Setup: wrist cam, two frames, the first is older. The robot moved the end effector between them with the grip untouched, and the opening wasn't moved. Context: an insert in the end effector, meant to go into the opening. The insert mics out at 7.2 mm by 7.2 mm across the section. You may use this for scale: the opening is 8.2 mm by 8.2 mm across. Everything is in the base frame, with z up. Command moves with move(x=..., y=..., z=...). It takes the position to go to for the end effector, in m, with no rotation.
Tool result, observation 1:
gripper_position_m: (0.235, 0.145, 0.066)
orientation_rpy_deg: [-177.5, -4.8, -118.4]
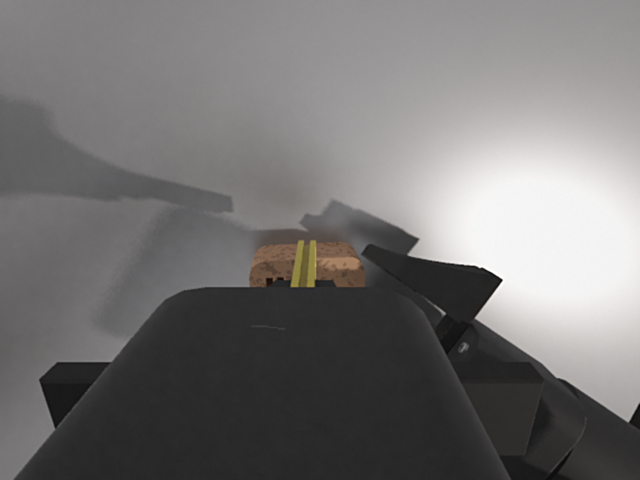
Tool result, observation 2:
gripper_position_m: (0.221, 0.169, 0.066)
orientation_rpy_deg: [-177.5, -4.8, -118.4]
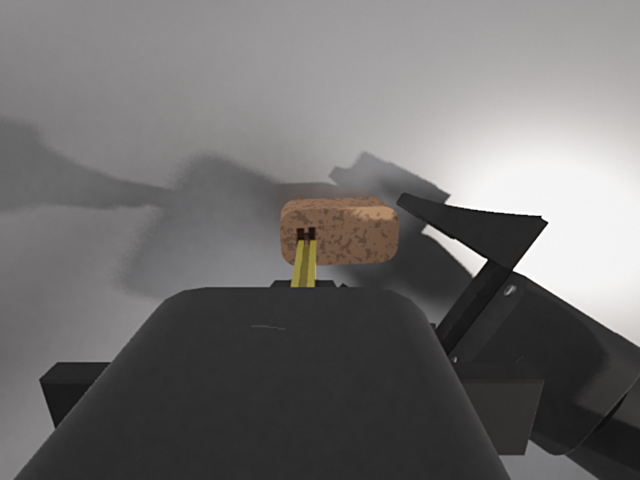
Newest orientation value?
[-177.5, -4.8, -118.4]
